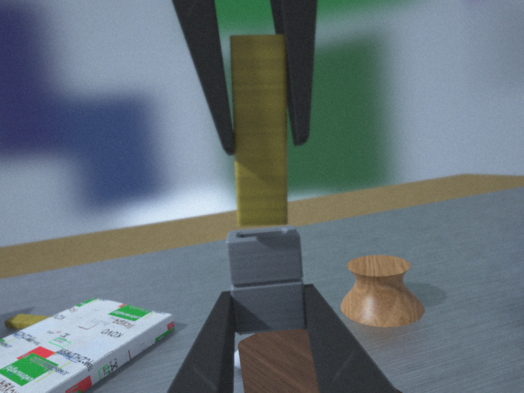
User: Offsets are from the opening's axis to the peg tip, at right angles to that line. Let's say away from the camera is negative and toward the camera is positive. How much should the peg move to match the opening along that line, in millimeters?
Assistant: -4.8 mm
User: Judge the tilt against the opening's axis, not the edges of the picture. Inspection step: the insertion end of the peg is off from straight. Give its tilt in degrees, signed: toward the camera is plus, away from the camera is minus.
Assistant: -5°
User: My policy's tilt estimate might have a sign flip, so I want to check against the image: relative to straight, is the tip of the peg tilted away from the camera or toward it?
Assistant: The tip is tilted away from the camera.
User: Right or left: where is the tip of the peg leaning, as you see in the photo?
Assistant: left
